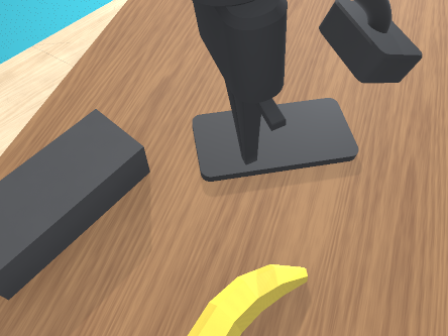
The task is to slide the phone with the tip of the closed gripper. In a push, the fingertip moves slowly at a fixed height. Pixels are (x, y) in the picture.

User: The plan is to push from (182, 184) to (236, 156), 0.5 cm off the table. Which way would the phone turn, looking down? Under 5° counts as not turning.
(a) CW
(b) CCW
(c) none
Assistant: c
